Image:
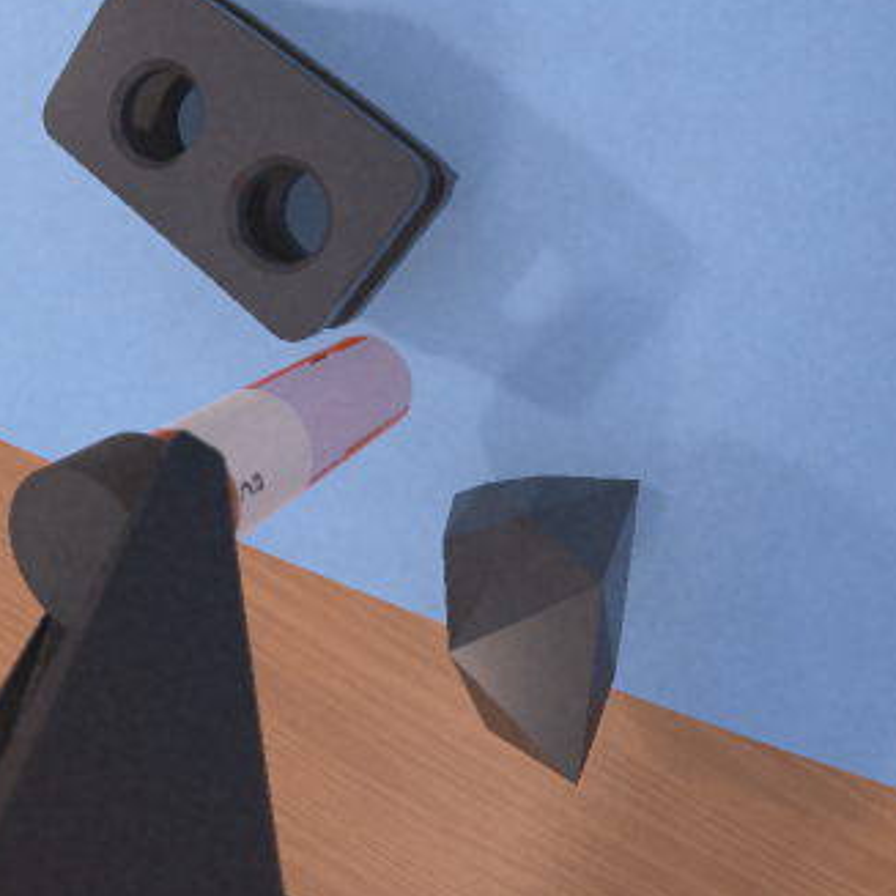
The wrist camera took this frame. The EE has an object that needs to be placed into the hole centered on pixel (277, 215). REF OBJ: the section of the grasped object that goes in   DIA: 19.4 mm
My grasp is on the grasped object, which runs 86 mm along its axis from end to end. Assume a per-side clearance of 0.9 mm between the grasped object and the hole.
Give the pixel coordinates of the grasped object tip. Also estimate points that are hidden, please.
(368, 382)
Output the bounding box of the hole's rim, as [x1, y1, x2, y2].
[232, 164, 324, 265]
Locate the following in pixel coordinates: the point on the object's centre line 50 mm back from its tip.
(232, 464)
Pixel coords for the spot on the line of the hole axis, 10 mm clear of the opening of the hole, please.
(256, 216)
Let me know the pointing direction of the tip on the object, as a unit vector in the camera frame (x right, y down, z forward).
[0.49, -0.28, 0.83]
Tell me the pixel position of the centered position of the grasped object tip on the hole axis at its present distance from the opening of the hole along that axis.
(258, 216)
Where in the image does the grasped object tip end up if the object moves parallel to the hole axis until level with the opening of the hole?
(382, 374)
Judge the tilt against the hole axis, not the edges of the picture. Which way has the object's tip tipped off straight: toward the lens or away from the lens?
Toward the lens, by 6°.
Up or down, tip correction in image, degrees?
Down 2°
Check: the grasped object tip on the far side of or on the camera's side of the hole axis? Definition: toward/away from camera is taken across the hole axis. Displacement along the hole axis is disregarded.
Camera's side
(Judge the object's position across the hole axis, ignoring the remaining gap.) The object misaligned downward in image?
Yes
